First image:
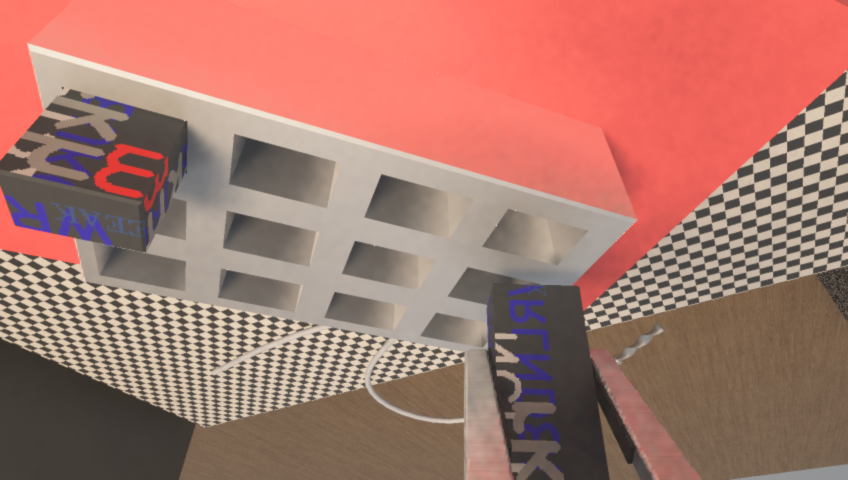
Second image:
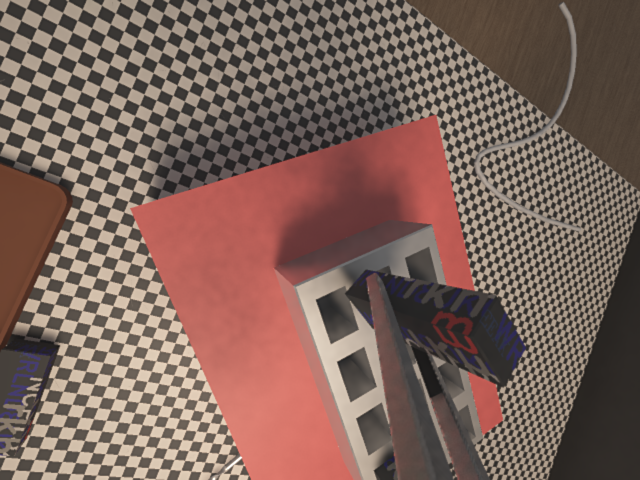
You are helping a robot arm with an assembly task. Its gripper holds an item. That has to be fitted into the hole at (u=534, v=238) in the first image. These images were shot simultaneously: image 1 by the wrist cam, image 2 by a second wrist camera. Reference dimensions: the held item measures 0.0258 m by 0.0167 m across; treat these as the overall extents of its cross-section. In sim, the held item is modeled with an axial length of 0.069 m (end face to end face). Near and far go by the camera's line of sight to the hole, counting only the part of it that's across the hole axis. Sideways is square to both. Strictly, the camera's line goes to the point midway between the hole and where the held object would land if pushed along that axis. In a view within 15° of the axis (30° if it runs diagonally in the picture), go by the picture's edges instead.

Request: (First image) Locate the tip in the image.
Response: [530, 296]

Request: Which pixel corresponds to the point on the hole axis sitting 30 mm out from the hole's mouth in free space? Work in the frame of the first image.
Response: [551, 325]

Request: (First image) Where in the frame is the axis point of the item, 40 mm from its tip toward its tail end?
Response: [543, 430]

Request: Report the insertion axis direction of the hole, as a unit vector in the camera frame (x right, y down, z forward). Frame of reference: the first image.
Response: [0.00, -0.75, 0.66]

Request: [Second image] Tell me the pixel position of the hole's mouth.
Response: [337, 315]

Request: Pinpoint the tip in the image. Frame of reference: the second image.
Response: [368, 298]

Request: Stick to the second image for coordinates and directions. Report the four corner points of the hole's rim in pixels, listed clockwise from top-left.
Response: [315, 299], [345, 285], [359, 329], [330, 344]

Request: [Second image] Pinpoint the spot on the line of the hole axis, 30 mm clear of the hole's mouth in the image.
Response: [365, 338]

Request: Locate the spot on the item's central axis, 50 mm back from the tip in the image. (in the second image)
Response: [451, 326]

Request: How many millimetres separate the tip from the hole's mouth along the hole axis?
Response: 9.6 mm

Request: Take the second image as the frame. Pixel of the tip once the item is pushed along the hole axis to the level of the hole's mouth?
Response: [359, 293]

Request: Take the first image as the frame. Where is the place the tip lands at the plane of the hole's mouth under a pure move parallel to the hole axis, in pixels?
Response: [526, 271]

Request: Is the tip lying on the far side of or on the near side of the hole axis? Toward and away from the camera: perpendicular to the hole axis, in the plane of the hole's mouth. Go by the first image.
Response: Far side

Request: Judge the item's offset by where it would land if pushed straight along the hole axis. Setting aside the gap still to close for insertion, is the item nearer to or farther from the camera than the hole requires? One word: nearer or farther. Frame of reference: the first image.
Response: farther

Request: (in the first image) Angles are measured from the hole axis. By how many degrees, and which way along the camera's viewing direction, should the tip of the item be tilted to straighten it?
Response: 8° away from the camera

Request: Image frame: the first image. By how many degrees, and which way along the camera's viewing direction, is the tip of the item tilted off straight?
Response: 8° toward the camera

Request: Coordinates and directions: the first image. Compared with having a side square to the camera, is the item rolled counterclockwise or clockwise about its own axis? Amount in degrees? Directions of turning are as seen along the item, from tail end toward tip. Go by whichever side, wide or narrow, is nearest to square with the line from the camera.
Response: Clockwise, 12°

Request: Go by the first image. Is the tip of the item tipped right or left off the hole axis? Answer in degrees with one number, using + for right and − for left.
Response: 4

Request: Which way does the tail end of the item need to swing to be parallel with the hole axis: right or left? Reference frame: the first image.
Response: Right

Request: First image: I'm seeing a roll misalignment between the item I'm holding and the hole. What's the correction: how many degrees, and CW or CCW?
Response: 20° CW

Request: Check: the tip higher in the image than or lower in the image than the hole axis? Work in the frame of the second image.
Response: Higher

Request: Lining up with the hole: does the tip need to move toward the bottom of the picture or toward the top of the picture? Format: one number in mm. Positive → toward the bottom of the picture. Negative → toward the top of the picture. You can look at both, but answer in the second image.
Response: 15.6

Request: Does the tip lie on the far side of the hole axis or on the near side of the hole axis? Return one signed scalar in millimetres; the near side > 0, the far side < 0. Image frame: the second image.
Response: -3.8

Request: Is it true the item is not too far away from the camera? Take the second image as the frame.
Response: No
